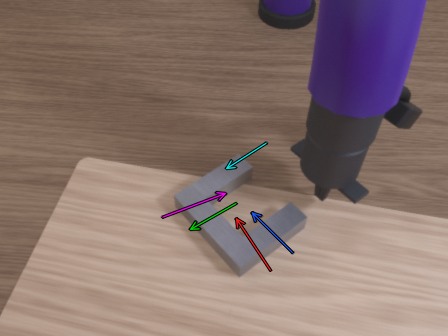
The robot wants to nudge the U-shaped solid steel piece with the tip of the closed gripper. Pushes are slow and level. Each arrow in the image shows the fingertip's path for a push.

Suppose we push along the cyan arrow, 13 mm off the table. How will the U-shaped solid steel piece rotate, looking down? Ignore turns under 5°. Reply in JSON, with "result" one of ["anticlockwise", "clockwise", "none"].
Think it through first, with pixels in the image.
The push goes from [266, 143] to [226, 168].
In the image, it goes mostly left.
The center of mass is at [232, 215].
The push's line passes above the center of mass.
Pushing left, above the center of mass, turns it counterclockwise.
Answer: {"result": "anticlockwise"}
